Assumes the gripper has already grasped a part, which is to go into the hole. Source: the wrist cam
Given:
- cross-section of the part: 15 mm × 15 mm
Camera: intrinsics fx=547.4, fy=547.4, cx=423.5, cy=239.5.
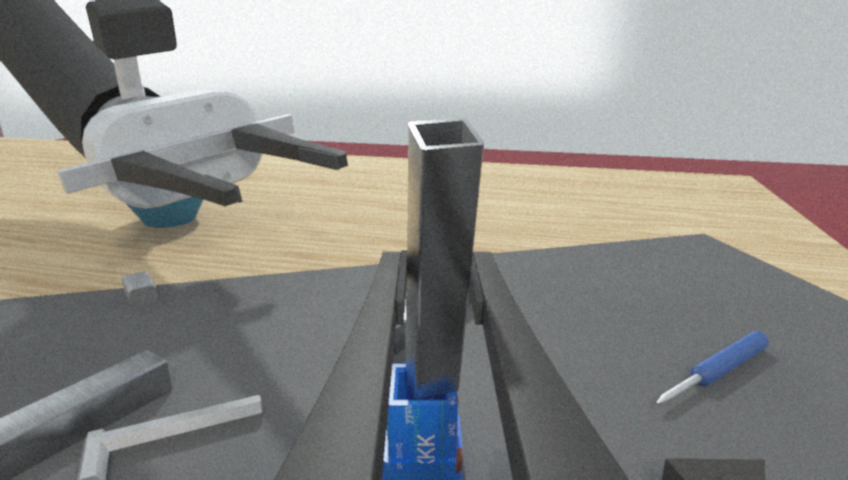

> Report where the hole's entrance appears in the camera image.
(422, 383)

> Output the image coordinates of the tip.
(431, 376)

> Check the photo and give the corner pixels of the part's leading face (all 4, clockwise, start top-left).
(404, 363), (447, 356), (459, 390), (414, 399)

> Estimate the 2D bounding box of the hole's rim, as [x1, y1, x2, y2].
[396, 369, 448, 398]

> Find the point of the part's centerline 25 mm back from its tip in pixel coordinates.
(434, 321)

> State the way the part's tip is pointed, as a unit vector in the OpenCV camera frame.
[-0.03, 0.81, 0.58]

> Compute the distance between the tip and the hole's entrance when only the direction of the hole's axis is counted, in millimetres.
2

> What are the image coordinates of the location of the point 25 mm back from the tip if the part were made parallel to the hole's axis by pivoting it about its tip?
(432, 308)

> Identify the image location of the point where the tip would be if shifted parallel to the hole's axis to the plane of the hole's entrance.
(431, 382)

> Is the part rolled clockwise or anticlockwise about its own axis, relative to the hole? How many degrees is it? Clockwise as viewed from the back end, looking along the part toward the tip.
14° anticlockwise

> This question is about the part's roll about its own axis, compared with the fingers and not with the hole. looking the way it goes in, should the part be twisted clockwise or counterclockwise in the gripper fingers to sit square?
clockwise

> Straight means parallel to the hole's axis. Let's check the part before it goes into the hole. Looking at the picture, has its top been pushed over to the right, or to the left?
Right

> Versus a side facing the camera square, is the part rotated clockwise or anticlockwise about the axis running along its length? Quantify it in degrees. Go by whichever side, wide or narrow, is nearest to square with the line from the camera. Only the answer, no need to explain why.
17° anticlockwise

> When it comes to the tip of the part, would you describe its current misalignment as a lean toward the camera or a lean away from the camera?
Away

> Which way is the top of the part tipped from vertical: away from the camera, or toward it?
toward
